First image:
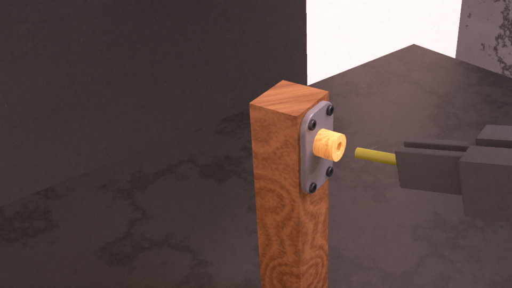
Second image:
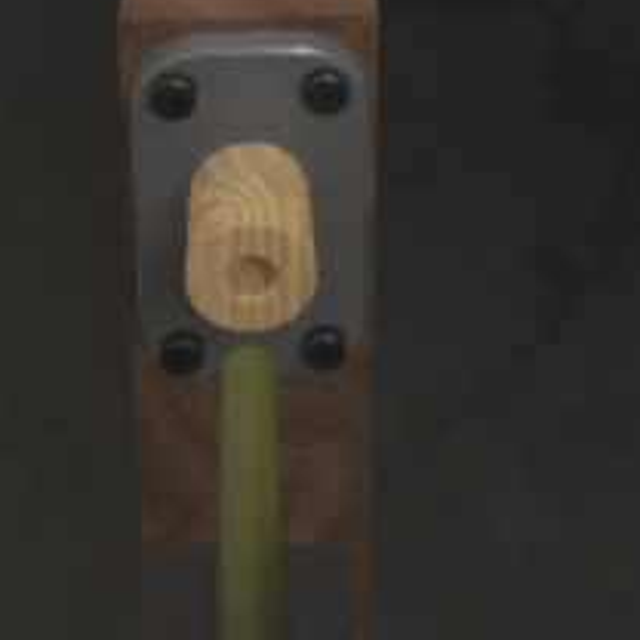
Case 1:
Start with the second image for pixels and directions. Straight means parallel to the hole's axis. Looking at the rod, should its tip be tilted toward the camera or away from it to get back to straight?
toward
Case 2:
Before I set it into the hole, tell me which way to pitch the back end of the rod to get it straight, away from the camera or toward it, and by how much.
Away from the camera by 7°
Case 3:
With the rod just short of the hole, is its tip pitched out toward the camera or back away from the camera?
Back away from the camera
